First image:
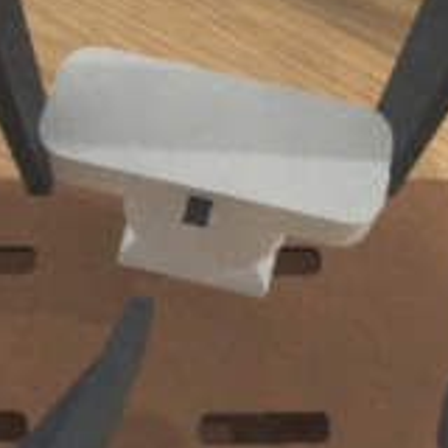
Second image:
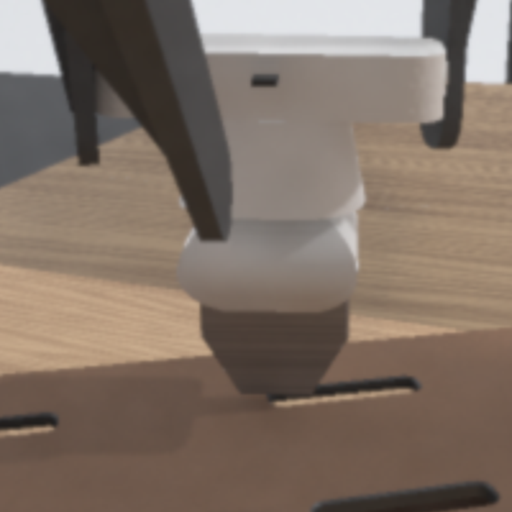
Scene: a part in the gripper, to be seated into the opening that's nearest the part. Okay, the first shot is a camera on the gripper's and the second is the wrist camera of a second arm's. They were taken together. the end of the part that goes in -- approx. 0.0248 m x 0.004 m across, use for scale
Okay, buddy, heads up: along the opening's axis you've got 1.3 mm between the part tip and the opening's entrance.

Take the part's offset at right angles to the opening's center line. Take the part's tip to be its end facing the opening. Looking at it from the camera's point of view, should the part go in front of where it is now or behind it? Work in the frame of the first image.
behind
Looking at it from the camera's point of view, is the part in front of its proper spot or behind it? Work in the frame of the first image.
front
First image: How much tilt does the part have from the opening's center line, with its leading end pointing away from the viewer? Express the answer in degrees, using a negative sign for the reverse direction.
1
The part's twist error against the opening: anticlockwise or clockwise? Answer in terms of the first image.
The twist error is clockwise.
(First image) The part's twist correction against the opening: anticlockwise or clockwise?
The twist correction is anticlockwise.
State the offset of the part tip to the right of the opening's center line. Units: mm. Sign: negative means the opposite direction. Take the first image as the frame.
-12.0
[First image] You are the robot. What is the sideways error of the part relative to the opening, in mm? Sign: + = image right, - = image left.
-12.0 mm
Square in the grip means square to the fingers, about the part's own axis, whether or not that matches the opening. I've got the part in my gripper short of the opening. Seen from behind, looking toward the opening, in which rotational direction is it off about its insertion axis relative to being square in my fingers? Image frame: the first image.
Clockwise
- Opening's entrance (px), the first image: [259, 260]
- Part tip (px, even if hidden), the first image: [202, 260]
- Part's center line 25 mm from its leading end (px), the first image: [207, 216]
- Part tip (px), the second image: [276, 391]
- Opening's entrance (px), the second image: [345, 390]
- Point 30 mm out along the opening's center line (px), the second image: [346, 227]
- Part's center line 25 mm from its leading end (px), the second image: [274, 255]
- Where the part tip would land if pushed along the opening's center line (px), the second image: [276, 398]
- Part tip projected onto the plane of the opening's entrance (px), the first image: [202, 262]
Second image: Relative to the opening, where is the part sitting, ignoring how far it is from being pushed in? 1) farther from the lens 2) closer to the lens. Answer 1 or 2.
2
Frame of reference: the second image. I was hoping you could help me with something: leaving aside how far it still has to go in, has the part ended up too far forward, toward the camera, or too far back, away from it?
forward
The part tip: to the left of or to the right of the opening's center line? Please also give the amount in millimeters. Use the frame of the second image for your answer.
Left, 12.0 mm
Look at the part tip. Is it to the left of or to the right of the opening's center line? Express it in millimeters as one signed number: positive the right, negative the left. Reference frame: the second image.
-12.0
